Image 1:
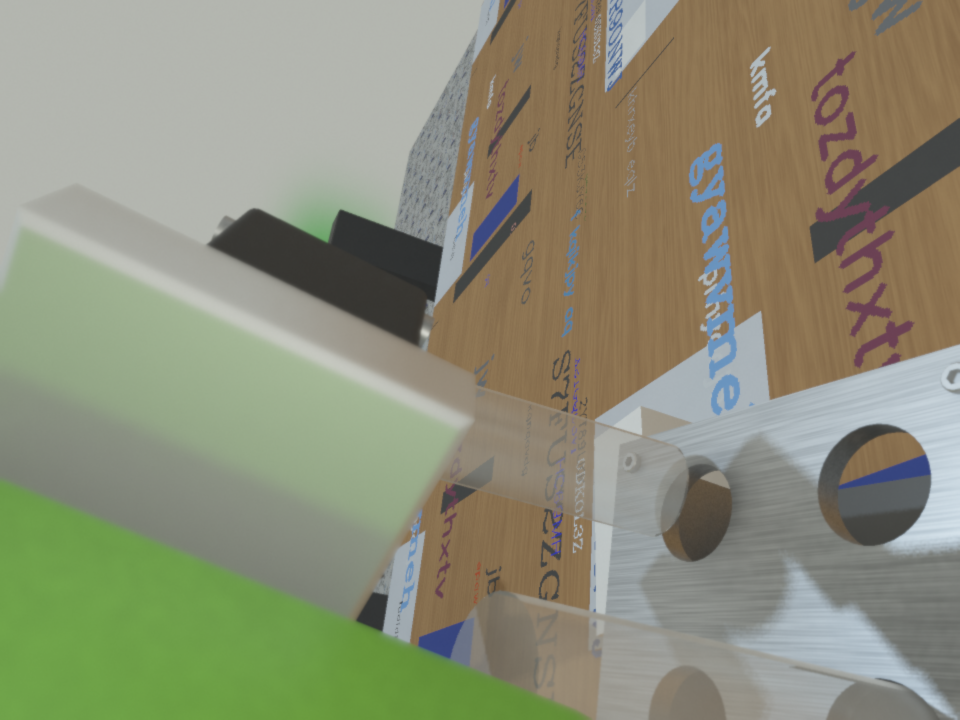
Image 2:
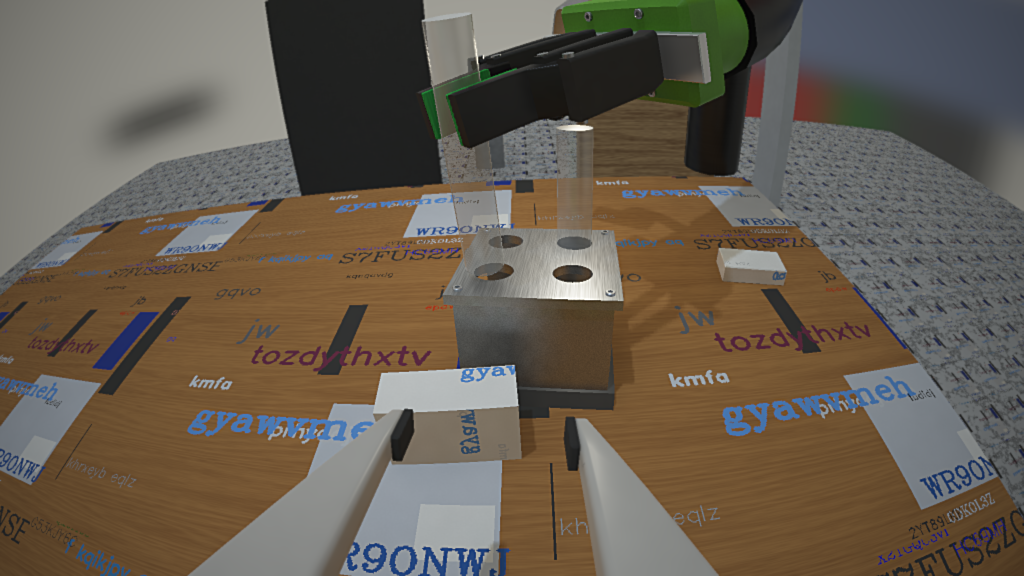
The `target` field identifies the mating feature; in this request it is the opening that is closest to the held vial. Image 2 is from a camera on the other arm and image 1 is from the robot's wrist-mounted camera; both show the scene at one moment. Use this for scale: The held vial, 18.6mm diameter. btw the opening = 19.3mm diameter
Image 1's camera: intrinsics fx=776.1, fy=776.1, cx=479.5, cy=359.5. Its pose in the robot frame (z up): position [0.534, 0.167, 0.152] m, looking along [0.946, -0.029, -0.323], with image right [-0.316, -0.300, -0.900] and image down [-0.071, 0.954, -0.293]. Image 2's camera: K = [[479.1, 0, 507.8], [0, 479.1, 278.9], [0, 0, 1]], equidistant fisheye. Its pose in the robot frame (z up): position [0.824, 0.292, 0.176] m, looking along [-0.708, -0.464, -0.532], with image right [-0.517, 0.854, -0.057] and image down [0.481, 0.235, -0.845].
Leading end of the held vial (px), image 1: (665, 491)
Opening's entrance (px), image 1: (694, 511)
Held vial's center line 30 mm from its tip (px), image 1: (525, 451)
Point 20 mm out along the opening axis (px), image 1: (613, 485)
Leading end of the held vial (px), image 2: (485, 265)
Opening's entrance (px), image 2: (493, 271)
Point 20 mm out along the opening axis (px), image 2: (491, 232)
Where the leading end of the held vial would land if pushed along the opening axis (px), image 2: (485, 274)
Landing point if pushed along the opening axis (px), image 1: (682, 497)
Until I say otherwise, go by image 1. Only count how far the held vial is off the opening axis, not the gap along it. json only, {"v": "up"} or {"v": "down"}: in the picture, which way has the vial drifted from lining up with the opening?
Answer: {"v": "up"}
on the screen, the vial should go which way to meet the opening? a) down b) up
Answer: a
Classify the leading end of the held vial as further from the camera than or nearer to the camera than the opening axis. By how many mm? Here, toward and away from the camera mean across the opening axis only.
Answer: Further, 4.4 mm
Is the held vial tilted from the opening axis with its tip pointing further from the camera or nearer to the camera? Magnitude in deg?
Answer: Nearer, 11.2 degrees
